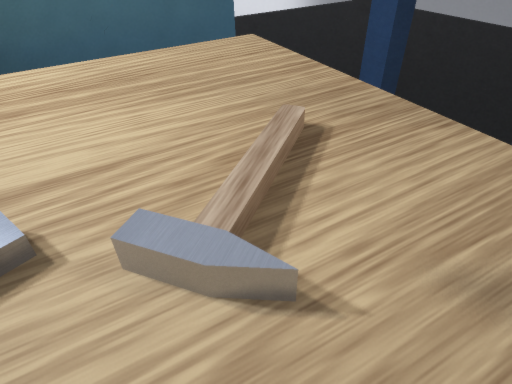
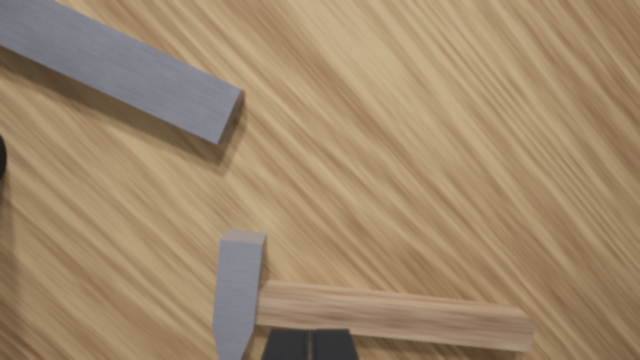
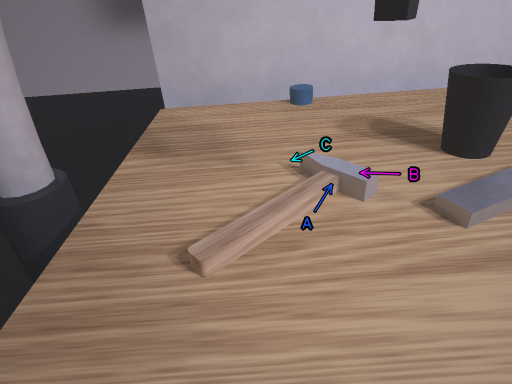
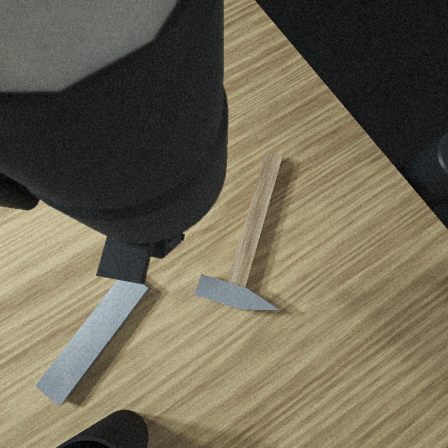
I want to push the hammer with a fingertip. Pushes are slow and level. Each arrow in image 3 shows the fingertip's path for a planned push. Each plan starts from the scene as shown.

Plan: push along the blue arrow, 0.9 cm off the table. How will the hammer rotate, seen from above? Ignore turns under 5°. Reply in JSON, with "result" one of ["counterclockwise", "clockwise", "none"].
{"result": "clockwise"}

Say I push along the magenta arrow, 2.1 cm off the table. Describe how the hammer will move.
It slides, and turns clockwise by about 10° (seen from above).
